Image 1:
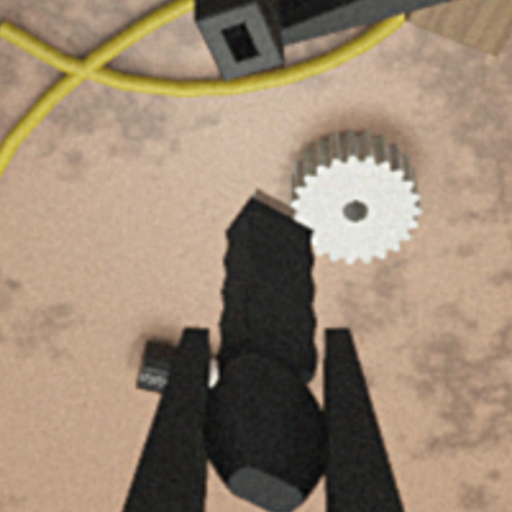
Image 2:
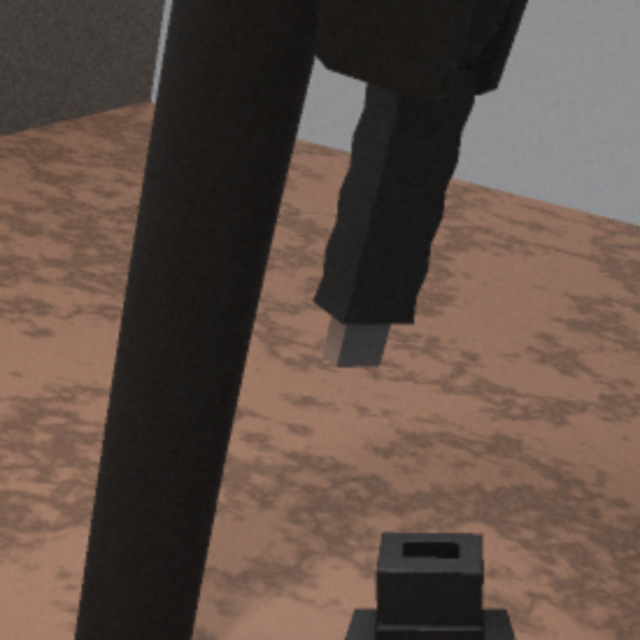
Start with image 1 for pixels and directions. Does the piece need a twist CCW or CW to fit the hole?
It needs a 39° twist CW.
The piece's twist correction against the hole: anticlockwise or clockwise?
The twist correction is clockwise.
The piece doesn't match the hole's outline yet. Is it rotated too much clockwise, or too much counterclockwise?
It's rotated too much counterclockwise.
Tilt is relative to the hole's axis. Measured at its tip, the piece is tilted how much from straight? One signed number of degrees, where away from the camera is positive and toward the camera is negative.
+14°
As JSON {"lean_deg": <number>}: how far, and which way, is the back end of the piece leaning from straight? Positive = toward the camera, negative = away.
{"lean_deg": 14}
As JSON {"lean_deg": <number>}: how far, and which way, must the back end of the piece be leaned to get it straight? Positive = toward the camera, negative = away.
{"lean_deg": -14}
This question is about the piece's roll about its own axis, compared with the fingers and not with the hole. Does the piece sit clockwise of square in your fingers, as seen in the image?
Yes
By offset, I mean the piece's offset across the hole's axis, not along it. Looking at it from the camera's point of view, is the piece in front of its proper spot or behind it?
behind
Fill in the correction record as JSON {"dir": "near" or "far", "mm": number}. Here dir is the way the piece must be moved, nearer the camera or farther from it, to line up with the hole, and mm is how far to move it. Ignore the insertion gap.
{"dir": "near", "mm": 9.8}
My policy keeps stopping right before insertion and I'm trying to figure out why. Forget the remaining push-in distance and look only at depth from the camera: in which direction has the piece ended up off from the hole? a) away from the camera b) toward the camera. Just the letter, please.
a
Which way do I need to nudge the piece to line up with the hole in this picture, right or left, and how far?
Left, 2.4 mm
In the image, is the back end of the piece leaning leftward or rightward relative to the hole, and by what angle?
Leftward, 4°
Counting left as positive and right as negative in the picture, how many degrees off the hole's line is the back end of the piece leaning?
4°
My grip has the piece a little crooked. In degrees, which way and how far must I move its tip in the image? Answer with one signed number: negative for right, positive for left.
4°
